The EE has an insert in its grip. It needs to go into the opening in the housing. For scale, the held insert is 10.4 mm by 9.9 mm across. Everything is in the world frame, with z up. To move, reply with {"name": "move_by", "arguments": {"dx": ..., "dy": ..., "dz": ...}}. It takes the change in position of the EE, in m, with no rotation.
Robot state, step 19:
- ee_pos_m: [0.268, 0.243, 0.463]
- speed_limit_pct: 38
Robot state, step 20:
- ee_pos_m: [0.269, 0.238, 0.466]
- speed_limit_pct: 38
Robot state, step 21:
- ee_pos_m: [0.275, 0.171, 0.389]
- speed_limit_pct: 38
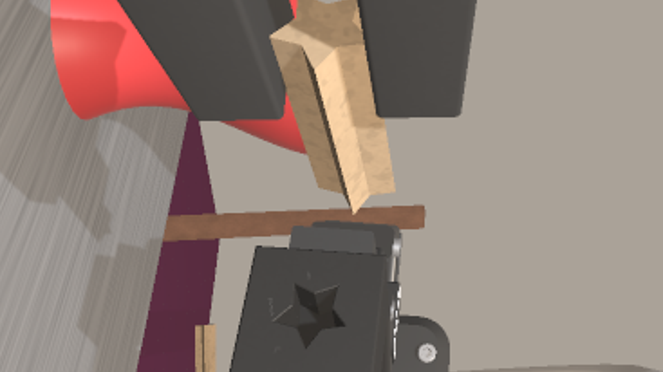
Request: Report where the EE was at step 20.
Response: [0.269, 0.238, 0.466]
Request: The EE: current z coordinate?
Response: 0.389 m
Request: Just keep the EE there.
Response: {"name": "move_by", "arguments": {"dx": 0.000, "dy": 0.000, "dz": 0.000}}
